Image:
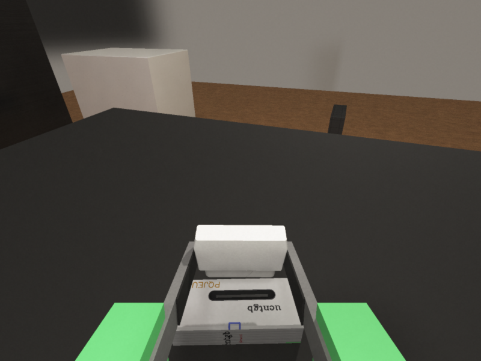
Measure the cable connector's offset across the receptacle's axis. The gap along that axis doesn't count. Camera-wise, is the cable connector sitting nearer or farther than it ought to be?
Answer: farther
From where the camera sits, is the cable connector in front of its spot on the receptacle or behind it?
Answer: behind
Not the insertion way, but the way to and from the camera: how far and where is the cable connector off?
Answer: 1.3 mm too far from the camera
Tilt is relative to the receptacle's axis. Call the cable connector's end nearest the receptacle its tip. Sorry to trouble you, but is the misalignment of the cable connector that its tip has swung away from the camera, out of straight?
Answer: Yes
